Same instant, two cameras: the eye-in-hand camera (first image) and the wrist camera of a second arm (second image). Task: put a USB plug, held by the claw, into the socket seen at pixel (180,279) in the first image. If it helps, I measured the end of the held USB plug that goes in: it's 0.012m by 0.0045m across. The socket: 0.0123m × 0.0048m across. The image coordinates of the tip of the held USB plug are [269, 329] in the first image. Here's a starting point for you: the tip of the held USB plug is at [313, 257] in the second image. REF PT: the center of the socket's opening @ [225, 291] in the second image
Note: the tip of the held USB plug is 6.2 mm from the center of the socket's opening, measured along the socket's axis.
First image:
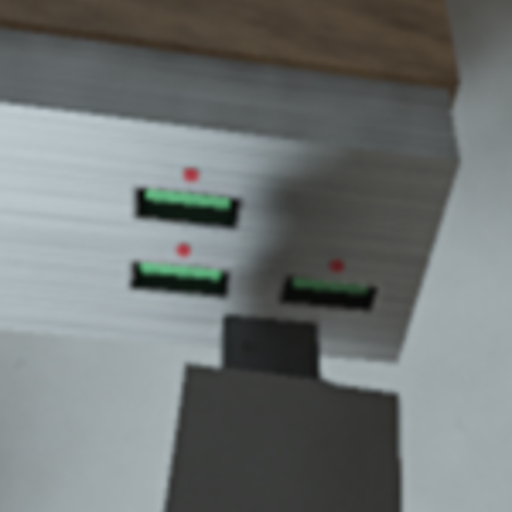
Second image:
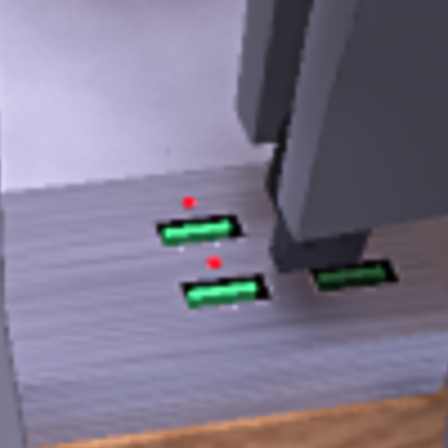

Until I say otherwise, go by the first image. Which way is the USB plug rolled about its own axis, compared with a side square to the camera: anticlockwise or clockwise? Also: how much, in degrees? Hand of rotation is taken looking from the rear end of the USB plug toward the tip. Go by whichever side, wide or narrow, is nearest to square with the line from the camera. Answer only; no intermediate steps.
clockwise, 8.3 degrees
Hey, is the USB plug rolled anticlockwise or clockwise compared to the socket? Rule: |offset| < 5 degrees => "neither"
neither
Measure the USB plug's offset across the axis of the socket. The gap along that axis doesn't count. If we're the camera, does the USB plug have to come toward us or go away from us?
toward us
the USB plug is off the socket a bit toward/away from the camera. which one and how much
away, 2 mm
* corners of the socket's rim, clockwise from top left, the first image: [131, 260], [231, 270], [227, 298], [130, 288]
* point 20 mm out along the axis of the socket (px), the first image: [175, 399]
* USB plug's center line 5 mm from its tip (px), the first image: [269, 358]
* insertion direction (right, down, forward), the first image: [-0.08, -0.79, 0.61]
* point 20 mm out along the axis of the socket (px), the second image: [252, 191]
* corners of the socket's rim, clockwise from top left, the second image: [178, 283], [261, 273], [273, 299], [188, 309]
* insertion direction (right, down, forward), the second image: [-0.09, 0.69, 0.72]
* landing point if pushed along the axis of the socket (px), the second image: [304, 287]
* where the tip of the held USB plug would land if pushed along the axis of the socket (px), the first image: [268, 294]
